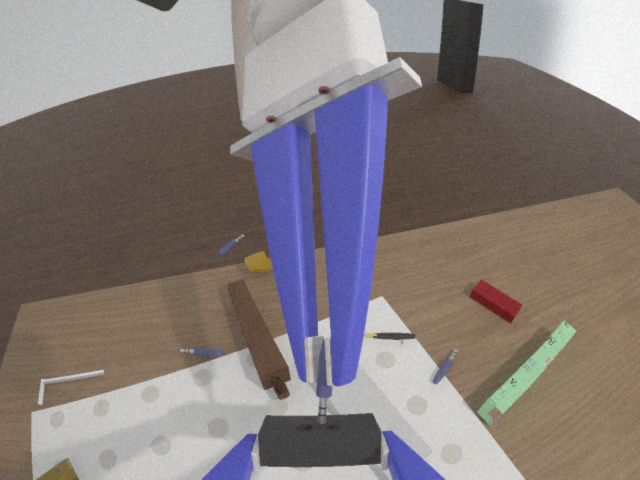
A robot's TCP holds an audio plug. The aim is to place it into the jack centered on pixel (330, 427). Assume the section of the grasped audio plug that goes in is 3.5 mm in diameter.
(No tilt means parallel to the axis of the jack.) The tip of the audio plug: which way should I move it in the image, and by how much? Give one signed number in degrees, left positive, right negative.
-5°
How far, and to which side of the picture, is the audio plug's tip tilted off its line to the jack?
5° to the left
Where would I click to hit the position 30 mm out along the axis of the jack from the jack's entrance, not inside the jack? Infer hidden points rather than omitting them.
(328, 360)
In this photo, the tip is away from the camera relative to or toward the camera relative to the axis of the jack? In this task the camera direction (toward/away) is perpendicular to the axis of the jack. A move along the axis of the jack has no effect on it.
away
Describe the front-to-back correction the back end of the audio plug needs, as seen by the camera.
Leaning away from the camera
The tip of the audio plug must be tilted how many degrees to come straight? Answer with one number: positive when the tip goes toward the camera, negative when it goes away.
+8°
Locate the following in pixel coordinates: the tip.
(321, 423)
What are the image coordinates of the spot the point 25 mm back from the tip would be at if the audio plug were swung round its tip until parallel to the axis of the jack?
(320, 369)
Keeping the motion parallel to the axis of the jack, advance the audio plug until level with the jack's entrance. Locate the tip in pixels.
(321, 424)
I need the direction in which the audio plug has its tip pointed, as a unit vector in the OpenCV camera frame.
[-0.07, 1.00, -0.01]
